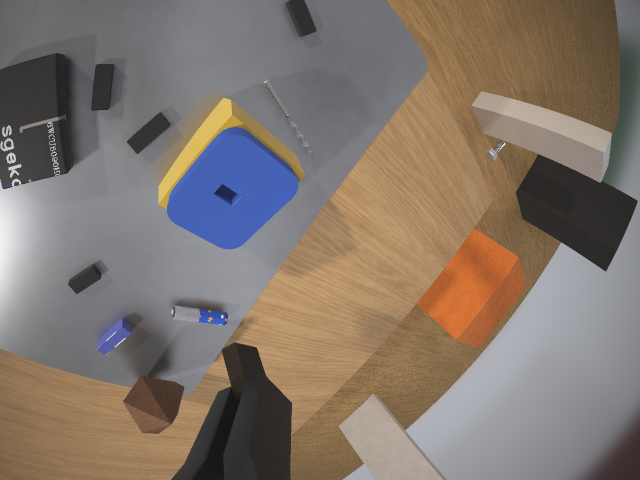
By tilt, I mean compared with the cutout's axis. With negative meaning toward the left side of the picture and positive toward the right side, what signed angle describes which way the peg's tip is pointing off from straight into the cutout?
-6.1°
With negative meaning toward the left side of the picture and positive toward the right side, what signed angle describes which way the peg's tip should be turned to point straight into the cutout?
+6.1°
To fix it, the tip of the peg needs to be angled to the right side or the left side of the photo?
It needs to be angled to the right side.
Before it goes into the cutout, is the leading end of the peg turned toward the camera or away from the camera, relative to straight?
toward
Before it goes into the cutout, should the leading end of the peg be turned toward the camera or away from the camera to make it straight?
away
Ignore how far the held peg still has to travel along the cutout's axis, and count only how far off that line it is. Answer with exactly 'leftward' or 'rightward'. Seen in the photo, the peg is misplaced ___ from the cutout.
leftward
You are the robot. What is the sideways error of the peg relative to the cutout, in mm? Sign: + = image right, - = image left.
-2.0 mm
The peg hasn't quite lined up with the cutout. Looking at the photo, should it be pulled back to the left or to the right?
It should be pulled back to the right.
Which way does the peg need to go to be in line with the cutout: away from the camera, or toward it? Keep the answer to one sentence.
It needs to go away from the camera.
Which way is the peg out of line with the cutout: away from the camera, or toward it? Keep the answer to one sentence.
It is out of line toward the camera.
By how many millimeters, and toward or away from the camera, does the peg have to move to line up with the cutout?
4.5 mm away from the camera.
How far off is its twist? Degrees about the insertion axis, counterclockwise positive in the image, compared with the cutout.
-11.5
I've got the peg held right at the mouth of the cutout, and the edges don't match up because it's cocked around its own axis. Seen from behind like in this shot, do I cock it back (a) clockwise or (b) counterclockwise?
b
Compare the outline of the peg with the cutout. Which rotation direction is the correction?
Counterclockwise
